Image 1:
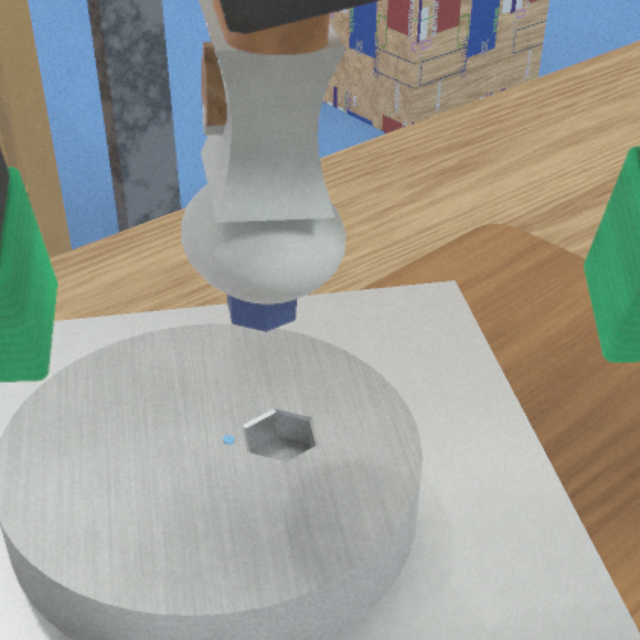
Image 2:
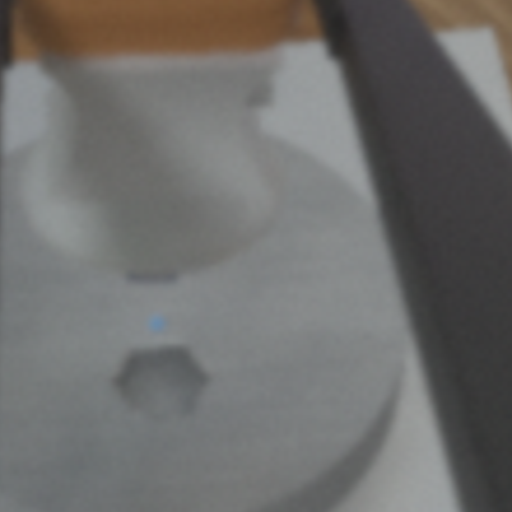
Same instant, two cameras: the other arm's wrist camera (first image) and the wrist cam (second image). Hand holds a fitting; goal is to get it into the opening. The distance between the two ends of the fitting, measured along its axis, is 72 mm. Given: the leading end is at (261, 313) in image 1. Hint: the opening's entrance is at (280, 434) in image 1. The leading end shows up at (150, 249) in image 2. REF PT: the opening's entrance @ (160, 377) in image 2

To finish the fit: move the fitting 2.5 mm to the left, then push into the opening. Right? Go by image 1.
Not yet. That move goes the wrong way. Tilt the fitting's top 3° to the left and 4° nearer to the camera, pivoting on its leading end. Shift the fitting 2.5 mm to the right. Then push it straight in.
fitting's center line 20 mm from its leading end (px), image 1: (263, 193)
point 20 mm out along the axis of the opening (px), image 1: (277, 340)
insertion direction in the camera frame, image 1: [0.02, 0.77, 0.64]
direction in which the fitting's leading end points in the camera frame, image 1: [-0.03, 0.81, 0.58]
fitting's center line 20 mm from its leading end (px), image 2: (154, 152)
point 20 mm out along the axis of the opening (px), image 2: (153, 291)
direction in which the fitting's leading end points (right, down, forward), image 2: [-0.03, 0.73, 0.68]
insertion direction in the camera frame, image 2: [0.04, 0.77, 0.64]
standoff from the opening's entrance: 25.5 mm
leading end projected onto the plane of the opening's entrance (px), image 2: (159, 362)
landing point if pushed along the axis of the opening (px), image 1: (266, 436)
